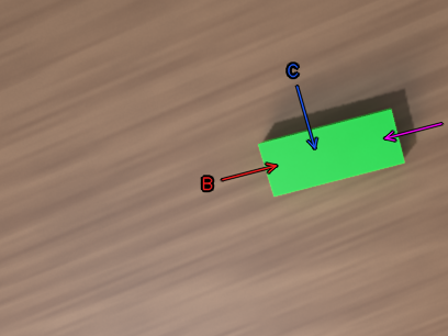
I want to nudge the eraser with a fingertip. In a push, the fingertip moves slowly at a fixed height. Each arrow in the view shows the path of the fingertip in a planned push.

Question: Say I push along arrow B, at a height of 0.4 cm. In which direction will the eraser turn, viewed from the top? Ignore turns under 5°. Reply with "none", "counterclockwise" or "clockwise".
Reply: none
